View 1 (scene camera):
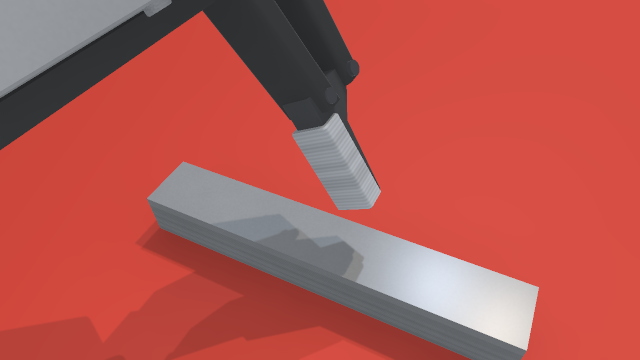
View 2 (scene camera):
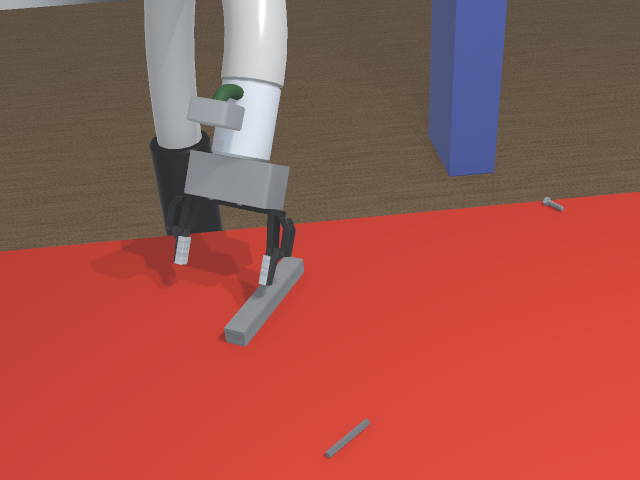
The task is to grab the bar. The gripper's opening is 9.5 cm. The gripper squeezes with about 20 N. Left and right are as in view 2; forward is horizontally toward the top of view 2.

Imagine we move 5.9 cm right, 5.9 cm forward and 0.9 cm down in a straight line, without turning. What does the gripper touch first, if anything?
Nothing
